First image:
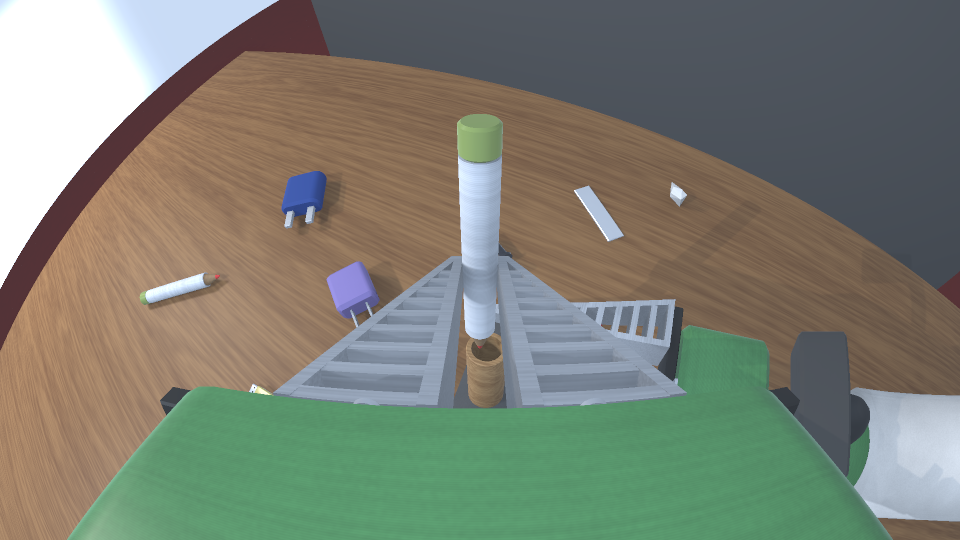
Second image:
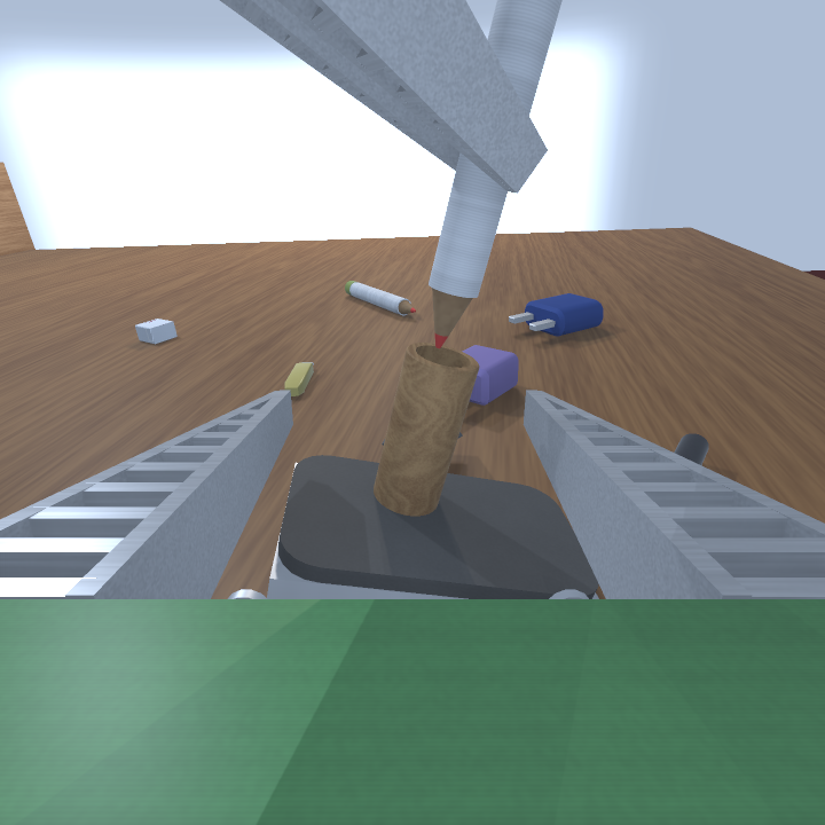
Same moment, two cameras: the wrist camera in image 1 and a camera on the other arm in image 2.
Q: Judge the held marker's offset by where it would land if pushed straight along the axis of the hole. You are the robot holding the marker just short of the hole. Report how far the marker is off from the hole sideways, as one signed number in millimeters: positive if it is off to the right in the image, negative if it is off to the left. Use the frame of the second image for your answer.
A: -2.0 mm
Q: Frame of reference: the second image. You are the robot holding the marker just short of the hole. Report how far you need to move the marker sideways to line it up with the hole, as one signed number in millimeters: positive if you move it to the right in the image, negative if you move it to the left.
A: +2.0 mm
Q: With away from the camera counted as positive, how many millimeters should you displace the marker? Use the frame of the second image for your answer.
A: -2.9 mm
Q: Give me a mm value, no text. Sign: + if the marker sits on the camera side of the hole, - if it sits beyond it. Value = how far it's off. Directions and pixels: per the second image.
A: -2.9
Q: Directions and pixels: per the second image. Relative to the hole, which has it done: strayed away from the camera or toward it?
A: away
